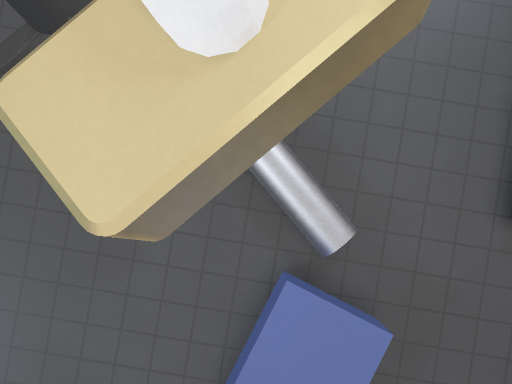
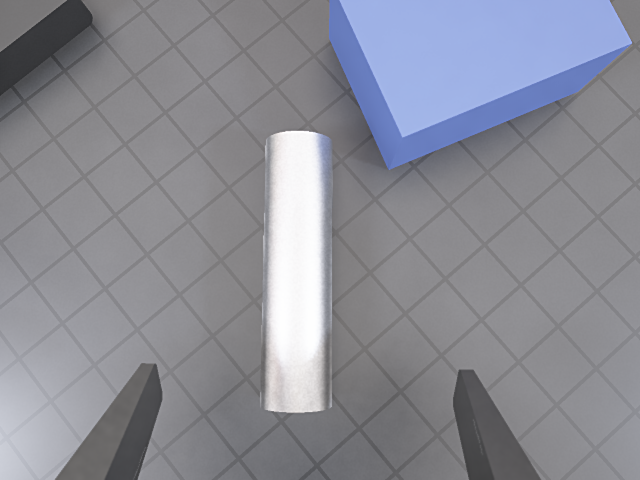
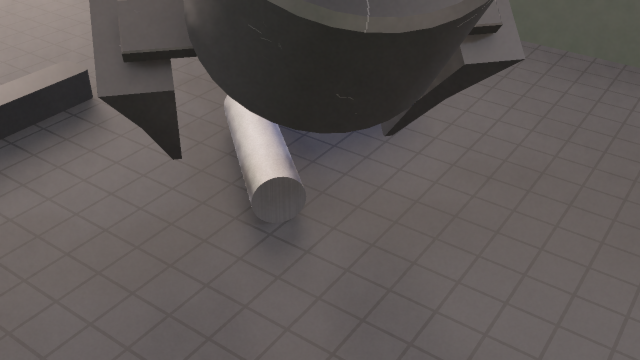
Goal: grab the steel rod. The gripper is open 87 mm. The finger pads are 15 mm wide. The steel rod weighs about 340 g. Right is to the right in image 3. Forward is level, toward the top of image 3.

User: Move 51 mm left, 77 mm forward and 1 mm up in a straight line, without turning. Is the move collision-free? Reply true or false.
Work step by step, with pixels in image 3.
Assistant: Path of the gripper's tip: (283, 131) to (192, 57)
Height above the table: 40 mm to 40 mm
Nothing is in the way.
Answer: true
